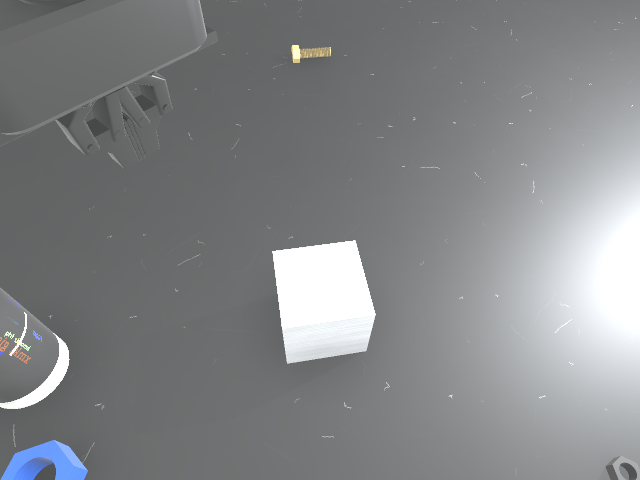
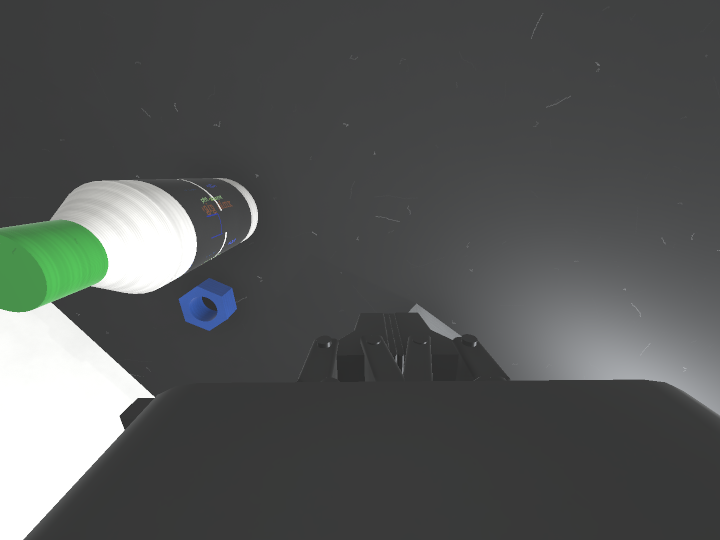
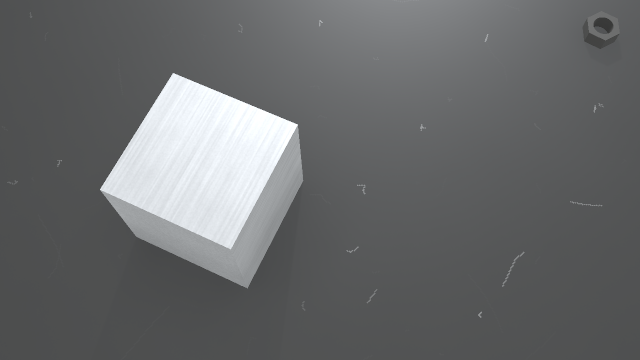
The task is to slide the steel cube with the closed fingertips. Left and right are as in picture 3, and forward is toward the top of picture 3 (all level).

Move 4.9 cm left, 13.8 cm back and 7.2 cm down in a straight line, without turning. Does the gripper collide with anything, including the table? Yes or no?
Yes
